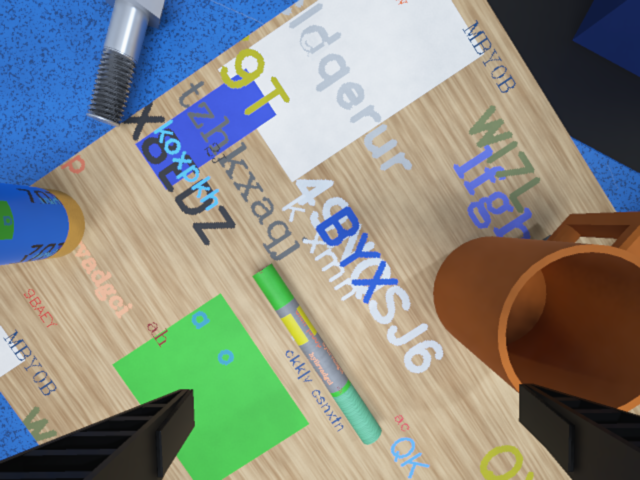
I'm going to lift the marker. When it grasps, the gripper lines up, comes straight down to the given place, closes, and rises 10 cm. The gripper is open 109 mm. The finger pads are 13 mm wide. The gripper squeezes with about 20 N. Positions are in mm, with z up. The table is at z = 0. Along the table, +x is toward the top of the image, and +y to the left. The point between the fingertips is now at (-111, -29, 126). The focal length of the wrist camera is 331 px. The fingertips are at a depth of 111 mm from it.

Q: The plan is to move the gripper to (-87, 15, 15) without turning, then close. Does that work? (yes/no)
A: no

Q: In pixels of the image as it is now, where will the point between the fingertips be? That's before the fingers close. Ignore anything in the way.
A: (273, 279)
